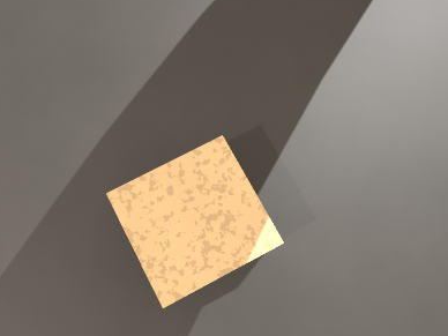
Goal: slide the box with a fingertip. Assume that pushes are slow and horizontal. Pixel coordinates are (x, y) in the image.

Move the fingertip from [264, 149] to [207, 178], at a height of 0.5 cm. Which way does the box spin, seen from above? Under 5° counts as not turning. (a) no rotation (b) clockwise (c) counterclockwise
c
